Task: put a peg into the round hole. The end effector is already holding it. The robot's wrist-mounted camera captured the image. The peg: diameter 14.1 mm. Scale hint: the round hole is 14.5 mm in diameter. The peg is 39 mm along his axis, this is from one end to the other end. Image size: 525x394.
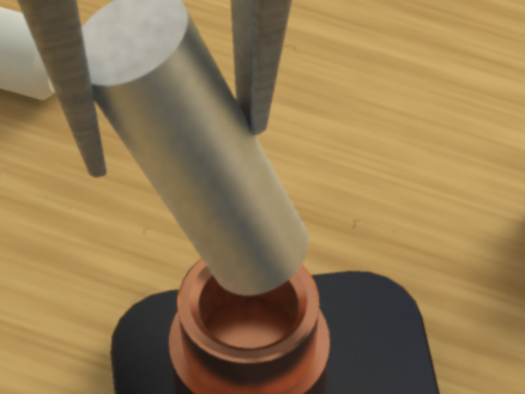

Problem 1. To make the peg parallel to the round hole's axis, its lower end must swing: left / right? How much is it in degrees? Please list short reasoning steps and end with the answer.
Lower end at [260, 252]
30 mm back along its center line: [165, 96]
If it were straight, that would be at [258, 101]
The difference has a component of 93.5 px left
At about 8.77 px/mm, that's 93.5 / 8.77 = 10.7 mm
Its back end leans asin(10.7 / 30) = 21° that way, so its lower end points right
Final answer: left, 21°
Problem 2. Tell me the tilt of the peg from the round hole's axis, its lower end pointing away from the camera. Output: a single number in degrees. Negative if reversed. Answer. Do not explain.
-5
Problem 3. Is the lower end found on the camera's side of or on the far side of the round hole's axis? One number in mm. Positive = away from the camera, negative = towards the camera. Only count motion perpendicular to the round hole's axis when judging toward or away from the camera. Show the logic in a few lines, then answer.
Lower end at [260, 252], round hole at [248, 299]
Gap along the axis ≈ 10.9 mm
Pushed straight in, it lands at [260, 295]
Its miss has a component of 3.9 px away from the camera
Scale that way ≈ 5.9 px/mm
Offset = 3.9 / 5.9 = 0.7 mm
Final answer: 0.7
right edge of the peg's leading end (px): [308, 240]
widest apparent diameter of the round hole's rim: 101 px
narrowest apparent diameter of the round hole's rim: 85 px
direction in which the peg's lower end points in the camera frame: [0.29, 0.47, 0.83]
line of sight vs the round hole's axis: 32°
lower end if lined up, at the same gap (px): [247, 256]
